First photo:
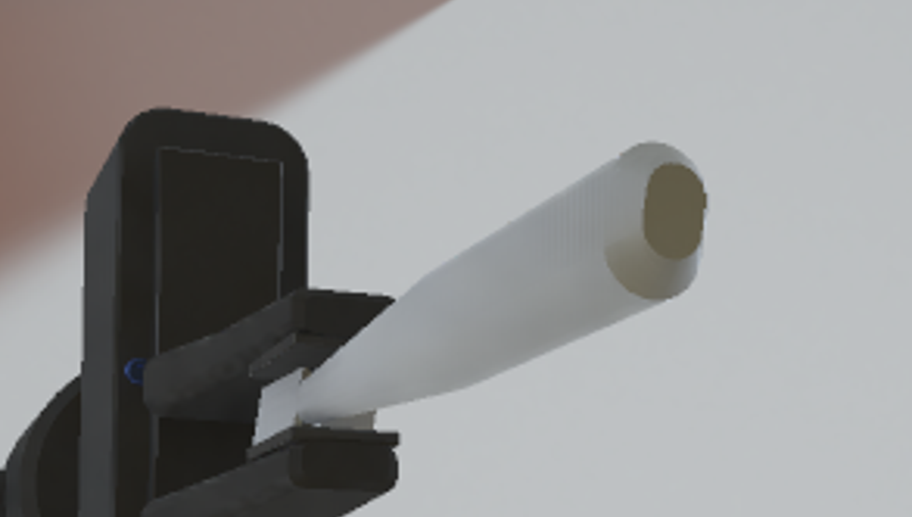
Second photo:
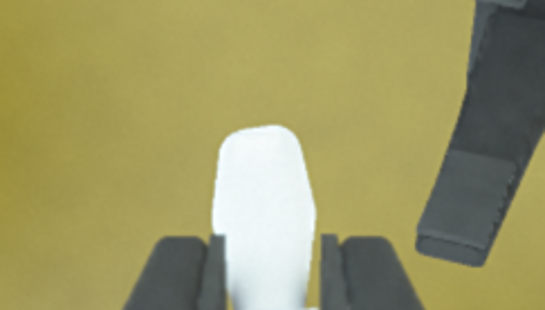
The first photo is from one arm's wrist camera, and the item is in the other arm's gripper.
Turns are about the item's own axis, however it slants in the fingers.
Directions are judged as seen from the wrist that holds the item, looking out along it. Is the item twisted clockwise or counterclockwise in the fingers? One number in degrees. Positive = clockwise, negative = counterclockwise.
-9
